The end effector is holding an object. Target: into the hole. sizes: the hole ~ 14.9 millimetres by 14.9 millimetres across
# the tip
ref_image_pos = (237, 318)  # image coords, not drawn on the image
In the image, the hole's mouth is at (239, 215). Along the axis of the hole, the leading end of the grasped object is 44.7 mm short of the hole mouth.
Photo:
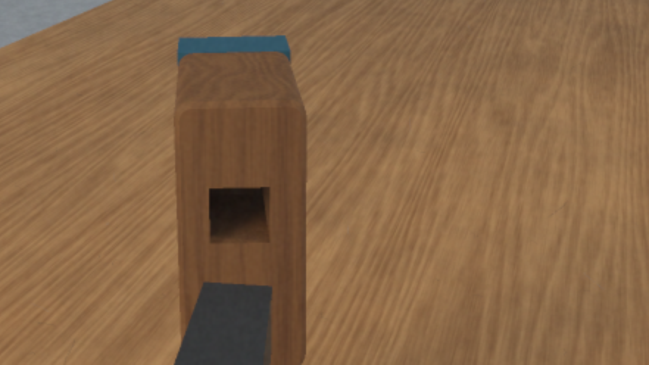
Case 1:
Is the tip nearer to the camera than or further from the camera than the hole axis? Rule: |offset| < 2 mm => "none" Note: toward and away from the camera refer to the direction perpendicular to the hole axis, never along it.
Nearer
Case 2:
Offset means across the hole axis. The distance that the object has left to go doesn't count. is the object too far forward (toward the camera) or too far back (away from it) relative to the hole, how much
too far forward, 3.3 mm
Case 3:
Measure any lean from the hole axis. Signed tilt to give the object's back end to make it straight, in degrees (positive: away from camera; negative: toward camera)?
+15°
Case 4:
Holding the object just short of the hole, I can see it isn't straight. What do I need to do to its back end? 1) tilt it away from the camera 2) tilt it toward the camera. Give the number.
1
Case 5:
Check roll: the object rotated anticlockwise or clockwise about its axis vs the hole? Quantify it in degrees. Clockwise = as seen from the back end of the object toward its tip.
Clockwise, 1°
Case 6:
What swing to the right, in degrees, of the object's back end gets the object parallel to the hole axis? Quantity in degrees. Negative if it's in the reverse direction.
+6
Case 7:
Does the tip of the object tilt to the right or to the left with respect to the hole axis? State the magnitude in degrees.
Right, 6°
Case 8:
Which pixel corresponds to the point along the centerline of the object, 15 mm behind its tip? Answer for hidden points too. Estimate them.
(230, 351)
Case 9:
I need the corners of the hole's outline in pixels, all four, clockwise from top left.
(208, 188), (269, 187), (270, 242), (209, 243)
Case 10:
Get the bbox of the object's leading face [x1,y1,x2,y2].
[202, 281, 272, 356]
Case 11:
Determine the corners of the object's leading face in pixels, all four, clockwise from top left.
(203, 281), (272, 286), (271, 356), (202, 351)
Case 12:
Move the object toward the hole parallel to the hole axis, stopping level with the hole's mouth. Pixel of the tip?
(229, 203)
